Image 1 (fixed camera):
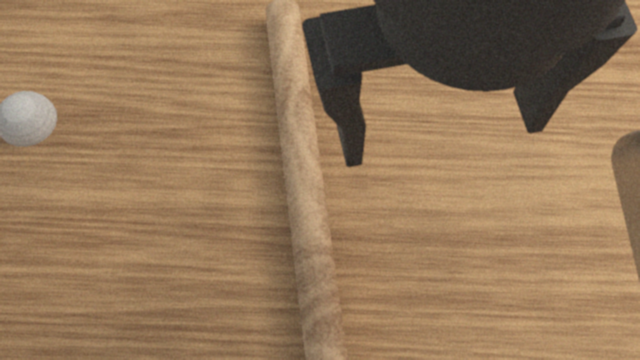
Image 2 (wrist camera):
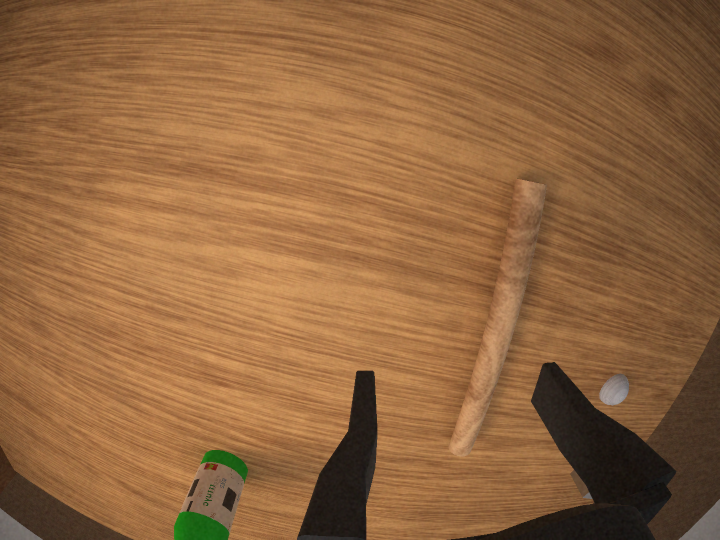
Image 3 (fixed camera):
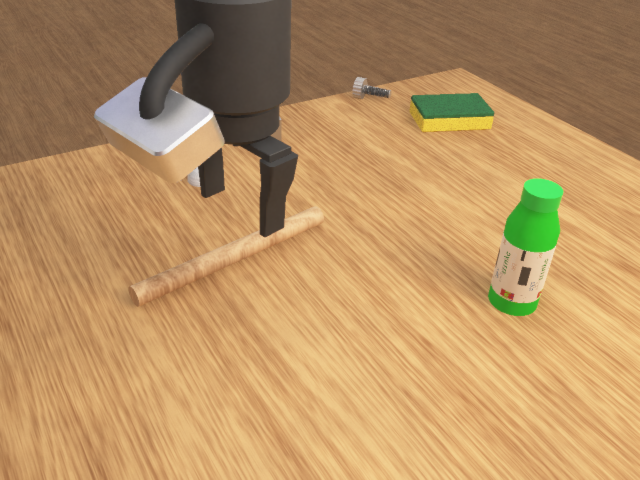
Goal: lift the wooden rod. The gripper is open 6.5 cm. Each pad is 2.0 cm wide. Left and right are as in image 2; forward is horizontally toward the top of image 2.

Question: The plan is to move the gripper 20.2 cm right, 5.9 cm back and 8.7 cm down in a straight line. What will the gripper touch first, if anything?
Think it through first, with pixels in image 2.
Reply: Path of the gripper's tip: (460, 389) to (642, 354)
Height above the table: 9.3 cm to 0.6 cm
Nothing is in the way.
Answer: Nothing
